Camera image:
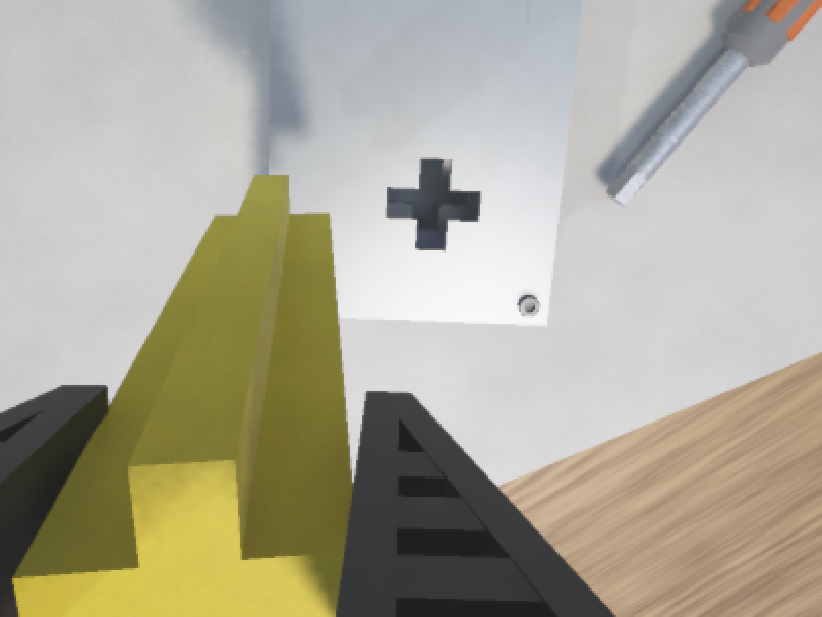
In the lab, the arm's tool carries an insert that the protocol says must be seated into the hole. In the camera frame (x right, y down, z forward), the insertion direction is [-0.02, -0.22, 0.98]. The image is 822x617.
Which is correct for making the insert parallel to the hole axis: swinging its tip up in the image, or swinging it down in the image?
down
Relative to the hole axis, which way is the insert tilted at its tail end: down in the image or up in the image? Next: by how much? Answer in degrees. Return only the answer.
down, 3°
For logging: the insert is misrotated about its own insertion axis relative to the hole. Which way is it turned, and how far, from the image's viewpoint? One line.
counterclockwise 2 degrees
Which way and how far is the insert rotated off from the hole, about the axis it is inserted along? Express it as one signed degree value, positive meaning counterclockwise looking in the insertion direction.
+2°
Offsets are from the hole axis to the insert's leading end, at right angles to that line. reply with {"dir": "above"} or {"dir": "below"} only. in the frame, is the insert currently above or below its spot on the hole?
{"dir": "above"}
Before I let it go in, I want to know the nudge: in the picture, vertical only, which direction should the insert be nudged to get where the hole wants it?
Down
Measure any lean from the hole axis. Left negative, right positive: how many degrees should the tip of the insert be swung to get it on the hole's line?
6°
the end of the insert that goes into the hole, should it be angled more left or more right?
right
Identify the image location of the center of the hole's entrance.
(433, 205)
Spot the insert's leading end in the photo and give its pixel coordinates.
(273, 229)
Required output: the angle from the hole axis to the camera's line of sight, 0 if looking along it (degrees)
13°
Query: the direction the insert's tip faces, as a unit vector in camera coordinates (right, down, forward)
[-0.12, -0.27, 0.96]
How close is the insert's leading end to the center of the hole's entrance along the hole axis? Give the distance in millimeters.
Unclear from nearly end-on: probably 28 to 45 mm. A look from the side would settle it.
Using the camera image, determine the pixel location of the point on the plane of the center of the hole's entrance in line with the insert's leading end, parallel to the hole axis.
(294, 198)
